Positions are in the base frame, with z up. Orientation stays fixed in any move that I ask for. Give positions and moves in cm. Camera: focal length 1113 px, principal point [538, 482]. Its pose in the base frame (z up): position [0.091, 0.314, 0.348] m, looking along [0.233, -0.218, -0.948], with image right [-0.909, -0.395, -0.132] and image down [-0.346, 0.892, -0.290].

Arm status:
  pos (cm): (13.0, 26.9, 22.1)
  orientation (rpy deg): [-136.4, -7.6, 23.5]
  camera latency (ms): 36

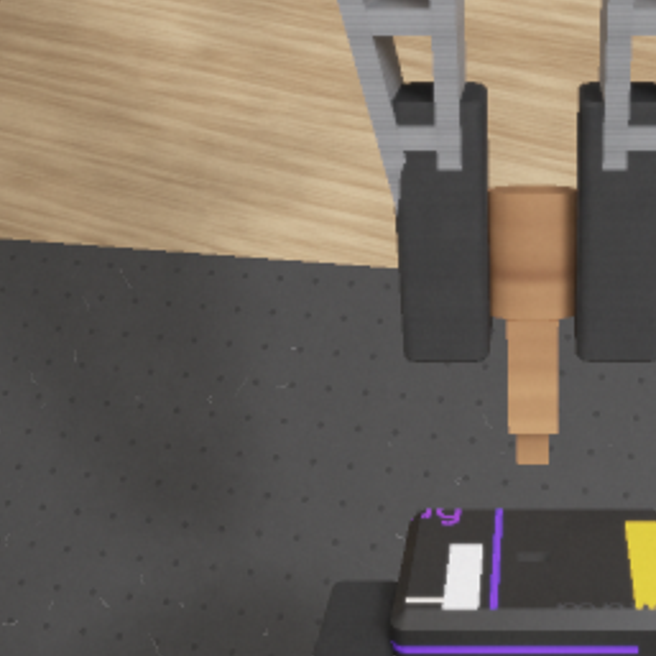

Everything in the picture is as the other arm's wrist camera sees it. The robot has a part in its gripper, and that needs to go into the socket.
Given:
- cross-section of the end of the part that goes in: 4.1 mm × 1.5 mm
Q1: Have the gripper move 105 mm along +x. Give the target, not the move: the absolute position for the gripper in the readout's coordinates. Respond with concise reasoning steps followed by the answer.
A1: Now at (13.0, 26.9, 22.1)
Move by (10.5, 0.0, 0.0)
x: 13.0 + 10.5 = 23.5
y: 26.9 + 0.0 = 26.9
z: 22.1 + 0.0 = 22.1
So: (23.5, 26.9, 22.1)
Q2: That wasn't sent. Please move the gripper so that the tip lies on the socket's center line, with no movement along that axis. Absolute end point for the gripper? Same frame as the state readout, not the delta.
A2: (13.0, 26.9, 22.1)
